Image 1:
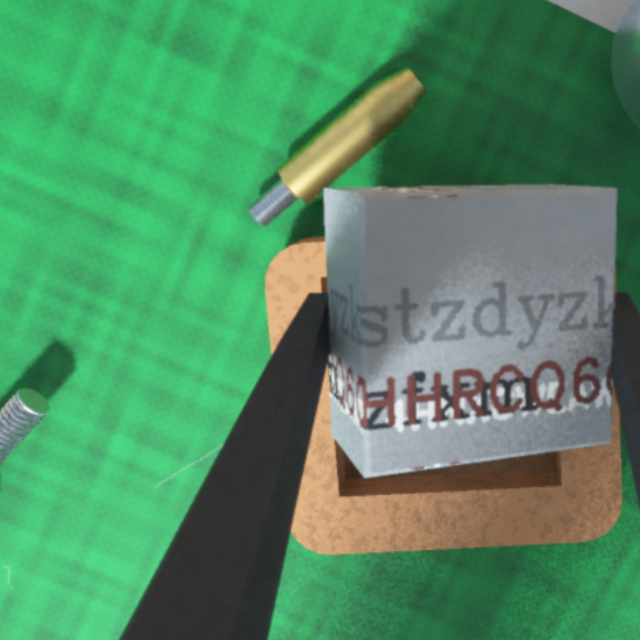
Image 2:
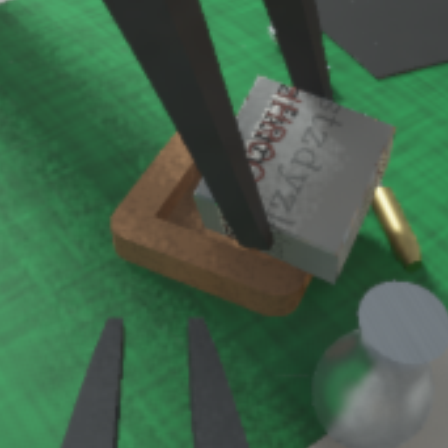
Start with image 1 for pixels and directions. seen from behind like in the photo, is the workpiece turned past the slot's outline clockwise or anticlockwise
clockwise
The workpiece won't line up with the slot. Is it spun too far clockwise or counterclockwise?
It's spun 3° too far clockwise.
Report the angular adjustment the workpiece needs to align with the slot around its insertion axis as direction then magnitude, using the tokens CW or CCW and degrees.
CCW 3
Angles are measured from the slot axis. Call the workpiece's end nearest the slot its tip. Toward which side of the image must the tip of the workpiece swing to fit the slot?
Right
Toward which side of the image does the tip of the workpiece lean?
Left
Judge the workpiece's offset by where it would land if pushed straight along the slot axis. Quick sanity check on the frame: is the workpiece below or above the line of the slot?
Above
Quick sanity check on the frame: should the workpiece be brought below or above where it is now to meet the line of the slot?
Below
